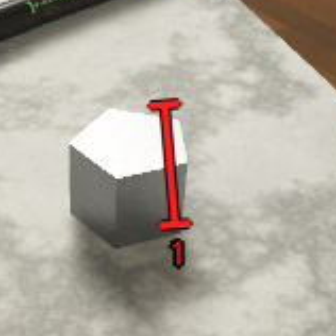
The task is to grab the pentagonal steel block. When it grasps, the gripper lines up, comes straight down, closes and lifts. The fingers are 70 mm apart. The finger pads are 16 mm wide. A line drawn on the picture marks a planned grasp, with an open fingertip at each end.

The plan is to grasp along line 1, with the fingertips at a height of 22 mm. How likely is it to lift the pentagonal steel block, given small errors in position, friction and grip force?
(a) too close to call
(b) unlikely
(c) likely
c
